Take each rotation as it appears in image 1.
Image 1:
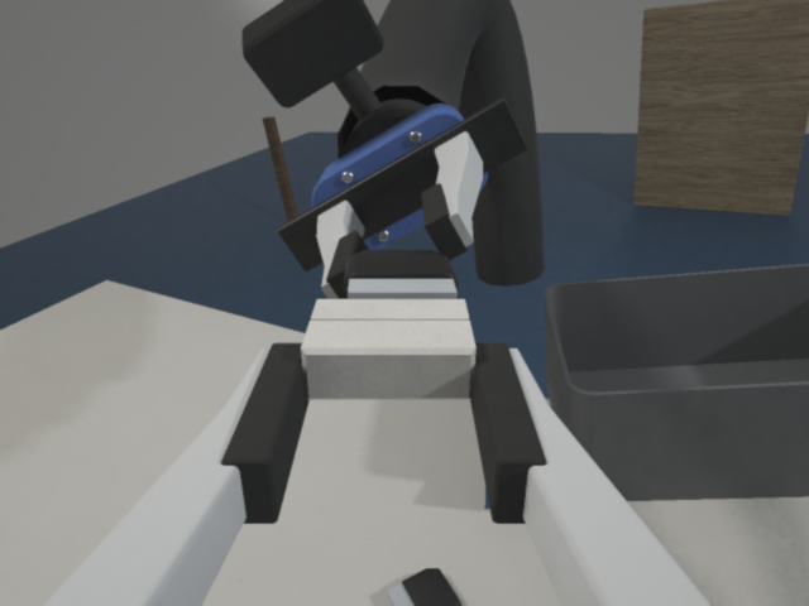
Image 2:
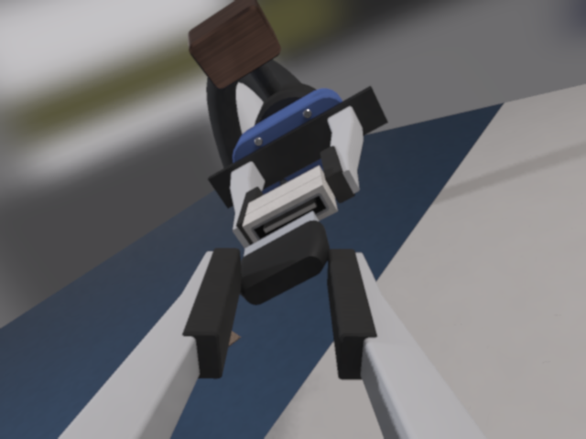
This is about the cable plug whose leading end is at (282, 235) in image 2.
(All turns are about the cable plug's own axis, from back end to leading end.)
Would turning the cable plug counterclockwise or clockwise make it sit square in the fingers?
counterclockwise

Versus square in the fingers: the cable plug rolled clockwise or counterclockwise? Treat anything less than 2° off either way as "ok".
clockwise

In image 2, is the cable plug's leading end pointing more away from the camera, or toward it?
away
